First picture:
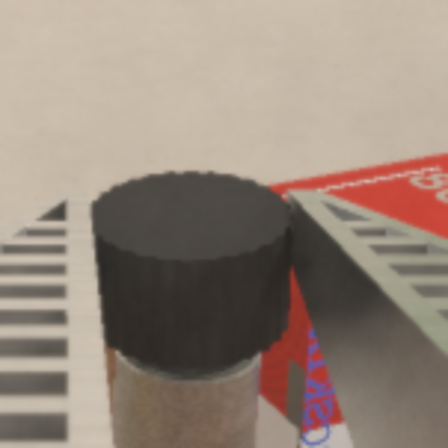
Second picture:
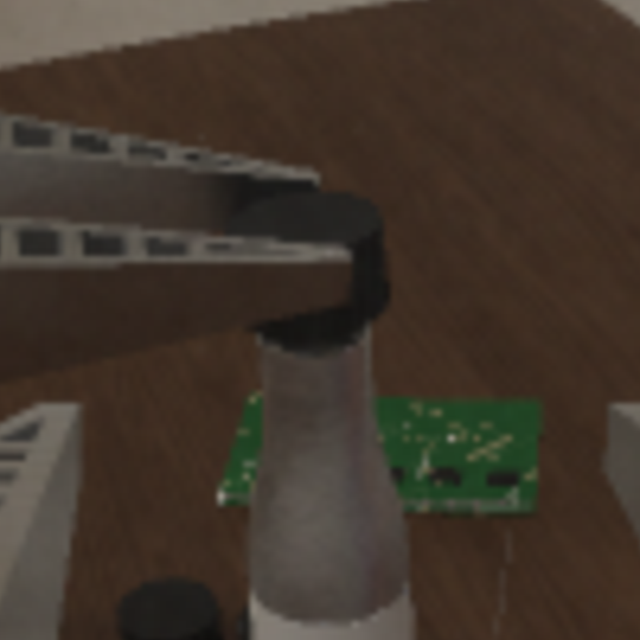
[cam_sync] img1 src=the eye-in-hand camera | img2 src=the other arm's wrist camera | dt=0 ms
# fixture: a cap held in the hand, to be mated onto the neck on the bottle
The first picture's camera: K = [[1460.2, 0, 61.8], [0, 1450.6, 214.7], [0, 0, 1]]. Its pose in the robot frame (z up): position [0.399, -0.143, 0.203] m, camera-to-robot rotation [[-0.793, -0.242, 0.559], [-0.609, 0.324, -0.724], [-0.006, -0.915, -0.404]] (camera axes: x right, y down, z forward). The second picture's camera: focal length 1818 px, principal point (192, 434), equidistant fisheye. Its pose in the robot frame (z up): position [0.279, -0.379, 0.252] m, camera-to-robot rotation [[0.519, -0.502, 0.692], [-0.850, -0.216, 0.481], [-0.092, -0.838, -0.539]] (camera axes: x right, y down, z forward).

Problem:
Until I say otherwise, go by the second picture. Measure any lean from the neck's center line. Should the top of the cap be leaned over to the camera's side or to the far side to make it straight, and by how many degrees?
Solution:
To the camera's side, 2 degrees.
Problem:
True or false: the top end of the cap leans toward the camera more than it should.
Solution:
False
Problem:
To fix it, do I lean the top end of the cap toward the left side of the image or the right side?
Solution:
Right side
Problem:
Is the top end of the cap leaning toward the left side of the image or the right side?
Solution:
Left side
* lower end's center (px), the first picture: (189, 316)
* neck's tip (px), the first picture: (188, 345)
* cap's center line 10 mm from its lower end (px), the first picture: (189, 237)
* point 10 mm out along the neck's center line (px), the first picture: (190, 265)
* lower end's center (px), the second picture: (313, 304)
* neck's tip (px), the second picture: (313, 326)
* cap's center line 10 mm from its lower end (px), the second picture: (305, 241)
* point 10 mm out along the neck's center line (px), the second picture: (309, 265)
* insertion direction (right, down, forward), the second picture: [0.09, 0.84, 0.54]
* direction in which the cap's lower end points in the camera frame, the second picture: [0.14, 0.85, 0.51]
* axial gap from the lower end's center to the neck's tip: 3.6 mm
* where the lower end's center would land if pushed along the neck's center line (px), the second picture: (314, 326)
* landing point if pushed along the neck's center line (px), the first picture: (188, 344)
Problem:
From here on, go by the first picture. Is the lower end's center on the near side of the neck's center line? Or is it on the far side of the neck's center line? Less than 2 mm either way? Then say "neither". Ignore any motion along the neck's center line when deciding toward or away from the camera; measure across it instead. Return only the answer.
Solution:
neither
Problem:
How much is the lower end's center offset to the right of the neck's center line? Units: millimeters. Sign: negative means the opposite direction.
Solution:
0.1
